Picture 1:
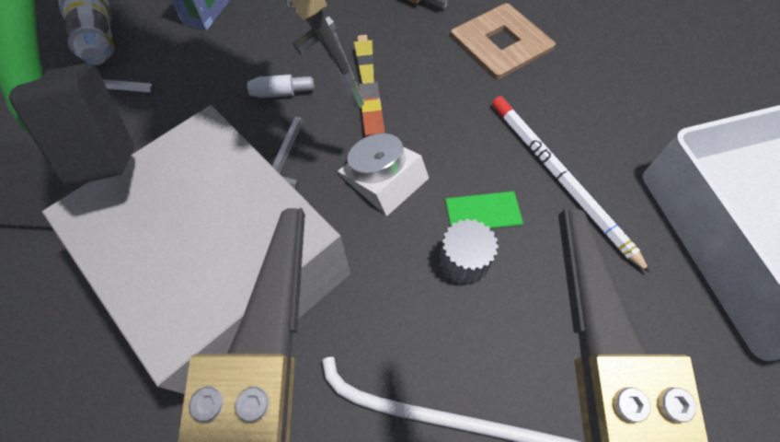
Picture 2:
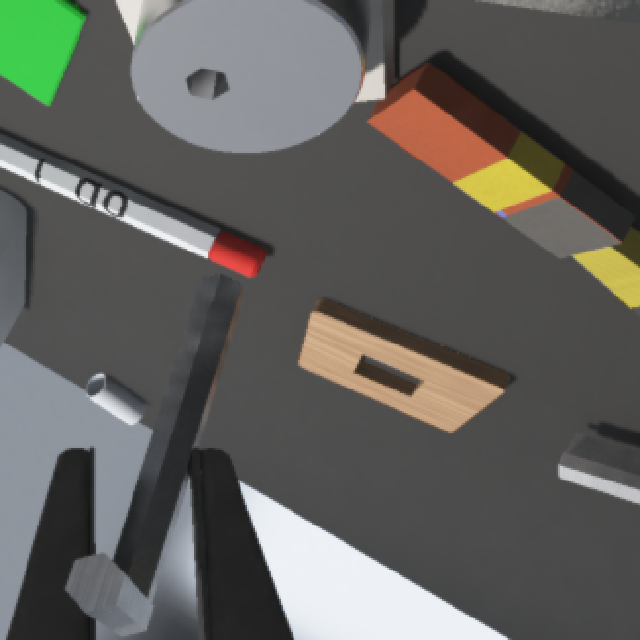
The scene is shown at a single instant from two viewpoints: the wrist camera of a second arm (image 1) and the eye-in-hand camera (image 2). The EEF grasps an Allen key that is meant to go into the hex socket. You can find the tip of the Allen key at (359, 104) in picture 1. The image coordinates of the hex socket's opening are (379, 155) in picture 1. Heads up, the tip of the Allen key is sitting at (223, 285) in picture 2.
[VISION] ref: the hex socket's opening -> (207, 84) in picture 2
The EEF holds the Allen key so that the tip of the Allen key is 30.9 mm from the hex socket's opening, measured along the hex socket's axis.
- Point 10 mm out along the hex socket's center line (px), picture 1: (374, 141)
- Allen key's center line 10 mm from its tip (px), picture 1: (352, 89)
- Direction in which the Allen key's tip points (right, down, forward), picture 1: [0.26, 0.52, 0.81]
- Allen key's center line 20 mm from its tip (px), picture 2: (183, 415)
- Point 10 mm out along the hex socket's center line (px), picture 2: (197, 144)
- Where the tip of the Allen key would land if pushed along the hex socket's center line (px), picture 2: (250, 92)
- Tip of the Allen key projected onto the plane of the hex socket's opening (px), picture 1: (375, 149)
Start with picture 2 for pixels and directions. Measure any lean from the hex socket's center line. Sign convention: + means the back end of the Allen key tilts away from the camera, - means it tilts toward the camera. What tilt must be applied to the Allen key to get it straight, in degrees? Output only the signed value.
+4
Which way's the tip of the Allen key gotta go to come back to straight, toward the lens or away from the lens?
Toward
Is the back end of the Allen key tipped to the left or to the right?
left
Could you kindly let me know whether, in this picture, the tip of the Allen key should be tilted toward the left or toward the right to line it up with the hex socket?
The tip should be tilted toward the left.
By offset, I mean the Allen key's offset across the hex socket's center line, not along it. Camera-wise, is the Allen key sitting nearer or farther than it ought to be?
farther
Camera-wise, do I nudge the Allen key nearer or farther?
nearer
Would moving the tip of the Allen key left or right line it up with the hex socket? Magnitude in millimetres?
6.4 mm left
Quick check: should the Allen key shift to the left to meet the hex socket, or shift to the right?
It should shift to the left.
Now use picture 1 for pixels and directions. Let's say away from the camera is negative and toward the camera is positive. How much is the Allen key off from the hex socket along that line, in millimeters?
-6.5 mm
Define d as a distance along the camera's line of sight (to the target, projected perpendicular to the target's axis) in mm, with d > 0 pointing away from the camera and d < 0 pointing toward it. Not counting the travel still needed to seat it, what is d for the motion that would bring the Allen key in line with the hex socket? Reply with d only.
-6.5
